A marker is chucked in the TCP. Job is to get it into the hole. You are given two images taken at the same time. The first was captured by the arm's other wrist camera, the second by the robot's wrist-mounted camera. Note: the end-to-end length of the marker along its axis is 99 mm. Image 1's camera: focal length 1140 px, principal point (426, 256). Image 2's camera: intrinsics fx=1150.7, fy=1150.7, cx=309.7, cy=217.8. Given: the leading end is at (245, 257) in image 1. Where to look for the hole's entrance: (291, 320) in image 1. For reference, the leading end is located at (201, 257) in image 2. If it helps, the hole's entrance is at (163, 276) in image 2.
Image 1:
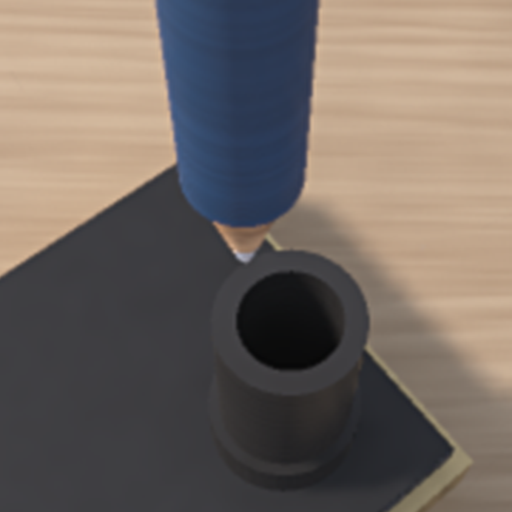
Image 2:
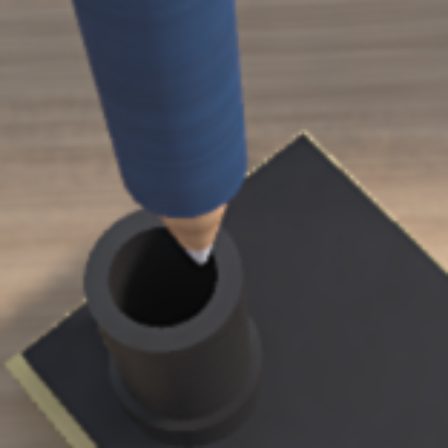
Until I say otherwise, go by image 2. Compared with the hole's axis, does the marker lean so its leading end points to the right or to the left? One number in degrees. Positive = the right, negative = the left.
0
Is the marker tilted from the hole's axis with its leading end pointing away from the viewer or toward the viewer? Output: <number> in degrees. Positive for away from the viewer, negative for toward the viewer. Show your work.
Leading end at (201, 257)
50 mm back along its center line: (165, 60)
If it were straight, that would be at (165, 75)
The difference has a component of 14.9 px away from the viewer
At about 7.76 px/mm, that's 14.9 / 7.76 = 1.9 mm
Its top leans asin(1.9 / 50) = 2° that way, so its leading end points toward the viewer
Answer: -2
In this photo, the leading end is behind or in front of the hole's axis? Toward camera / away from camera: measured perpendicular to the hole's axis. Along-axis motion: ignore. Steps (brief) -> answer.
Image 2: leading end at (201, 257), hole at (163, 276)
Image 1: leading end at (245, 257), hole at (291, 320)
Let g be the gap along the axis, d the offset away from image 2's camera, and s the offset to the right in image 2
s ≈ 6.3 mm
In image 2 it looks 1.1 mm out along the axis: 0.4 g + 0.92 d - 0.04 s = 1.1
In image 1 it looks 9.0 mm out along the axis: 0.38 g - 0.89 d - 0.25 s = 9.0
Solving: g = 15.5 mm, d = -5.3 mm
Answer: In front
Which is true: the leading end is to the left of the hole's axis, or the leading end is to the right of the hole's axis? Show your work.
Leading end at (201, 257), hole at (163, 276)
Gap along the axis ≈ 15.5 mm
Pushed straight in, it lands at (208, 296)
Its miss has a component of 39.5 px to the right
Scale that way ≈ 6.26 px/mm
Offset = 39.5 / 6.26 = 6.3 mm
Answer: Right
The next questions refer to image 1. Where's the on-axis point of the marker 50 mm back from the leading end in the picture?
(240, 78)
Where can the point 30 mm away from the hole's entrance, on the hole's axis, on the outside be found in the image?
(296, 237)
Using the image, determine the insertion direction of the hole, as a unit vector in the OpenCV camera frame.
[-0.13, 0.43, 0.89]
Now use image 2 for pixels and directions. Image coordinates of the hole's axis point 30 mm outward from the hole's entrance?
(139, 193)
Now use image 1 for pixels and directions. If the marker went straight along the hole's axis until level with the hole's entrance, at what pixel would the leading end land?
(246, 298)
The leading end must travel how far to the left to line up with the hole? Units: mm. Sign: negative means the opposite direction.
-7.3
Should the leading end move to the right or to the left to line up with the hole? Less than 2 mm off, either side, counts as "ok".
Right
